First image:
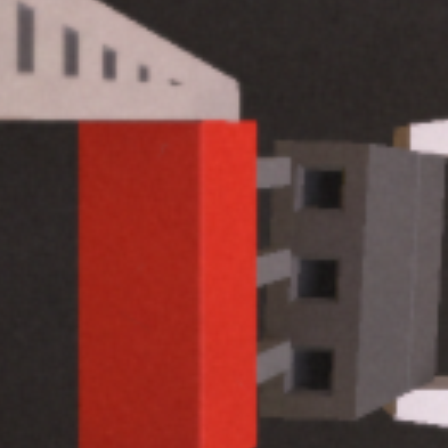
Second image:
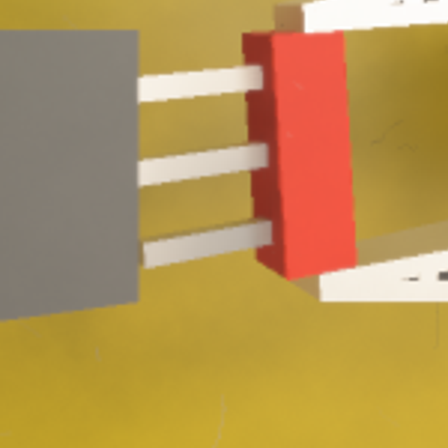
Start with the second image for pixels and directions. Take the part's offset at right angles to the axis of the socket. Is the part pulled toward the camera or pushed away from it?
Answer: pushed
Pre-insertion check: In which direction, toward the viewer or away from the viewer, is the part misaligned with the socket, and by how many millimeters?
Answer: Away from the viewer, 4 mm
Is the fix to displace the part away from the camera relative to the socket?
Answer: No
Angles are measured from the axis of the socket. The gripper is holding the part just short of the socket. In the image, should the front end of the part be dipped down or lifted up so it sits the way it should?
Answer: up
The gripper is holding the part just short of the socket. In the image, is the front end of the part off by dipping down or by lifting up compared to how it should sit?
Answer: down
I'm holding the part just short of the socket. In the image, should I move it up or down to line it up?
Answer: up
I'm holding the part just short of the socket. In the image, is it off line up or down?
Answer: down
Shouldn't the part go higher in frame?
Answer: Yes
